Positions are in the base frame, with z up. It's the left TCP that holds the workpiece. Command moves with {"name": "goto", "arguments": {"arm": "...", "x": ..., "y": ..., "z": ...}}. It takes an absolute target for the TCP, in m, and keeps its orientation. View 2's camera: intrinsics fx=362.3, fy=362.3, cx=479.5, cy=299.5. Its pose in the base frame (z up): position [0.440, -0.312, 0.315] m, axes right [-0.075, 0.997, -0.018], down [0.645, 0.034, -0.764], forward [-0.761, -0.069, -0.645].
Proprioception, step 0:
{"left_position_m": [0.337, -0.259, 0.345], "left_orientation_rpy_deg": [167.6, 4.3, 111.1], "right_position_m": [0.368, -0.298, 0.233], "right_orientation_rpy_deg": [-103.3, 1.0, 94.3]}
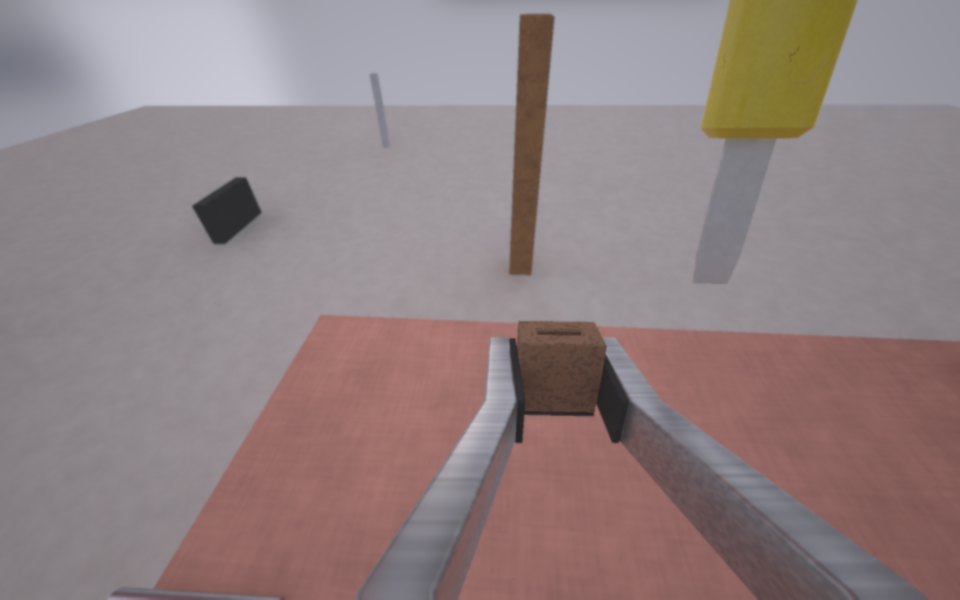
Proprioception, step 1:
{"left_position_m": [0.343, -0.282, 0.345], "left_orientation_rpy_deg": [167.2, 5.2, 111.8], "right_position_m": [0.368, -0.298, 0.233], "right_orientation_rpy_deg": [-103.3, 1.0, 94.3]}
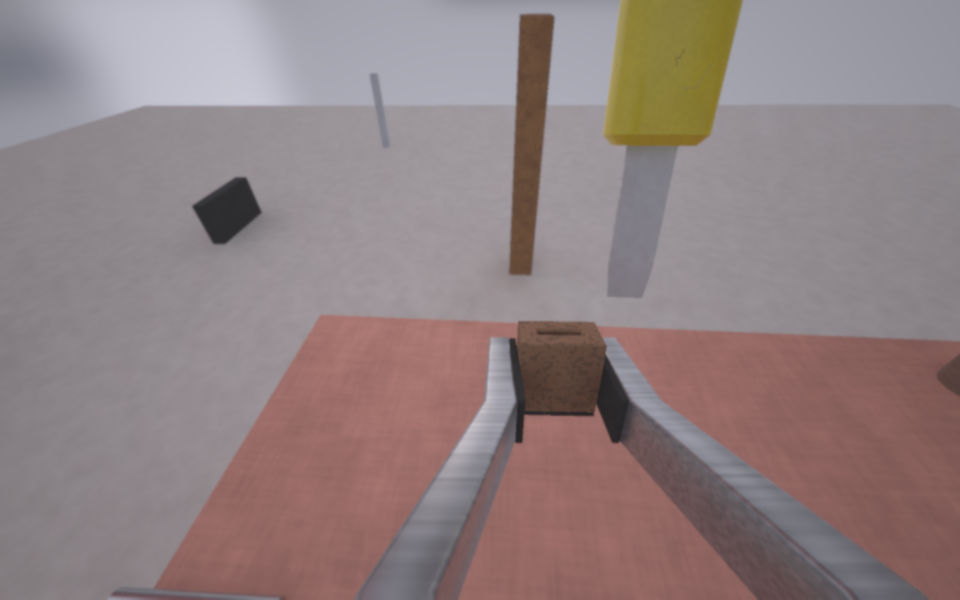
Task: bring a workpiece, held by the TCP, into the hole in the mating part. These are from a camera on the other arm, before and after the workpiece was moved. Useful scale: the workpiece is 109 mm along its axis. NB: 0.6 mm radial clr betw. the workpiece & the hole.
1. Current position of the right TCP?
[0.368, -0.298, 0.233]
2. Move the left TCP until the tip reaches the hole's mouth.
{"name": "goto", "arguments": {"arm": "left", "x": 0.346, "y": -0.297, "z": 0.335}}
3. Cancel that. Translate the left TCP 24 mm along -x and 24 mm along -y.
{"name": "goto", "arguments": {"arm": "left", "x": 0.319, "y": -0.306, "z": 0.345}}
